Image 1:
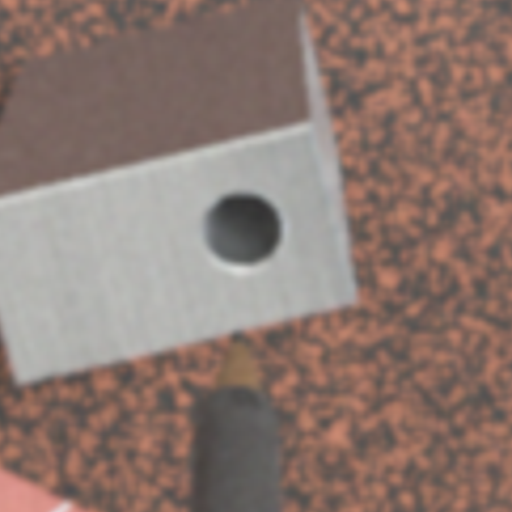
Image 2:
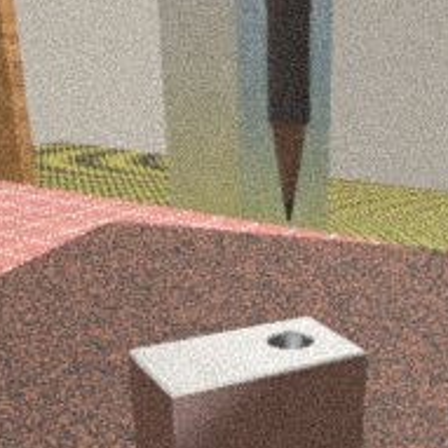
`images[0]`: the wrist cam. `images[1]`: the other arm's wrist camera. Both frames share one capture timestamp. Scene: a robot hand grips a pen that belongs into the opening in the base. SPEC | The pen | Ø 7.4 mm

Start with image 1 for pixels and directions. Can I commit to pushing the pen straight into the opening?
Yes. It's lined up and straight, so guide it straight in.
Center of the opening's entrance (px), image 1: (243, 231)
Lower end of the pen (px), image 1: (237, 333)
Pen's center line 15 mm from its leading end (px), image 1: (235, 410)
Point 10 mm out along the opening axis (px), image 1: (242, 269)
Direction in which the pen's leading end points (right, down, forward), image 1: [-0.05, -0.19, 0.98]
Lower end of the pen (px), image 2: (288, 221)
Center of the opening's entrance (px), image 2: (290, 340)
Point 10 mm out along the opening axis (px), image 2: (290, 291)
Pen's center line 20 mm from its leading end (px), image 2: (288, 105)
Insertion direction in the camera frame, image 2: [-0.04, 0.91, 0.42]
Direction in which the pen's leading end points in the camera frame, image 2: [-0.04, 0.91, 0.41]
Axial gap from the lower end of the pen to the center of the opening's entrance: 23.4 mm
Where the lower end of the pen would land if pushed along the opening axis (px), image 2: (288, 341)
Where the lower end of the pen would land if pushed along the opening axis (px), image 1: (239, 235)
